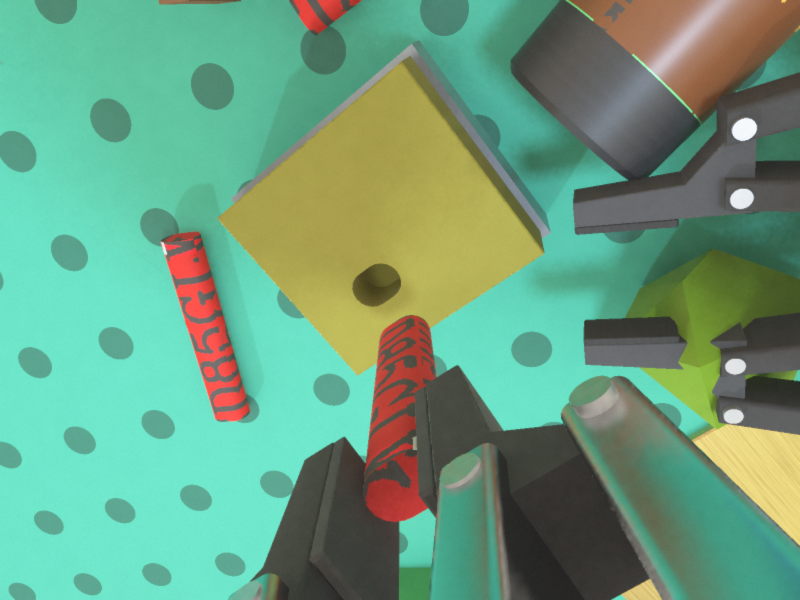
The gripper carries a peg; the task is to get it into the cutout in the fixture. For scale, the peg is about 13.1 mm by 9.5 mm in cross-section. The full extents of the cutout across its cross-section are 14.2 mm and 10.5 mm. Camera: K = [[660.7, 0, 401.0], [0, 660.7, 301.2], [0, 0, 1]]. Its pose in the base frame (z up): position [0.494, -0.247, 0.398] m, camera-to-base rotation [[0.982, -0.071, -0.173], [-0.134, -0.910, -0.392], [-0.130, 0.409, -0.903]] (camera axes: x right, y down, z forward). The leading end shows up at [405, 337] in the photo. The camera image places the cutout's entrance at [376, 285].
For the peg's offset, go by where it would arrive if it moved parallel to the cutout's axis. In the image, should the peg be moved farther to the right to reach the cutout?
No
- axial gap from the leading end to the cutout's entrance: 20.4 mm

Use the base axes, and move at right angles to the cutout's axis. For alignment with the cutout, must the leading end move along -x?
yes
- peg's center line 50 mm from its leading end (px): [405, 428]

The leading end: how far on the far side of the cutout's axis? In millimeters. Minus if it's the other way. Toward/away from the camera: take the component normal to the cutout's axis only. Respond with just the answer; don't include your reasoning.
1.3

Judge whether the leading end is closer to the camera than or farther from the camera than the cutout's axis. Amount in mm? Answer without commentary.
farther, 1.3 mm

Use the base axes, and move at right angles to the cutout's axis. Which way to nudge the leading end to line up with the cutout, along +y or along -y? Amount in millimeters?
+y, 6.1 mm

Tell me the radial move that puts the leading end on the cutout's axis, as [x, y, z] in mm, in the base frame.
[-9.6, 6.1, 0.0]

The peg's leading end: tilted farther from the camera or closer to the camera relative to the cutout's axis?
farther

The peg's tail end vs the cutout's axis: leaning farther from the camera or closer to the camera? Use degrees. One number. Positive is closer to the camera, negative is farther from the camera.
11.2
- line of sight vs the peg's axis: 18.0 deg

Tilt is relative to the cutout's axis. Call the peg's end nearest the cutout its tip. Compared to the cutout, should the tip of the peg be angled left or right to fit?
Right.
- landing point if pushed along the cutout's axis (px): [414, 303]

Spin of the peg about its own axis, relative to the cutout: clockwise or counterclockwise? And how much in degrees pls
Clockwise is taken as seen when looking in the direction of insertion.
clockwise, 4.3 deg
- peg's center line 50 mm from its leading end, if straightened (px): [369, 468]
